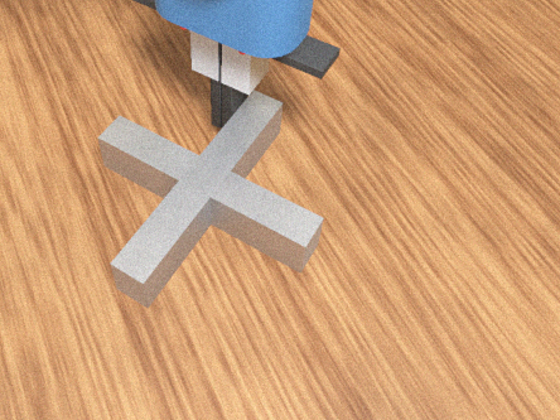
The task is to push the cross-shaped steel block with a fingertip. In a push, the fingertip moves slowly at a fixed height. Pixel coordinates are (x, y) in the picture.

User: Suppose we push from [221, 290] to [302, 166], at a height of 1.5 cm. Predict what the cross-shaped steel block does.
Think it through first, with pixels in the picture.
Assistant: In the picture, it goes mostly up.
The center of mass is at [205, 190].
The push's line passes right of the center of mass.
Pushing up, right of the center of mass, turns it counterclockwise.
Answer: It slides, and turns counterclockwise by about 45° (seen from above).
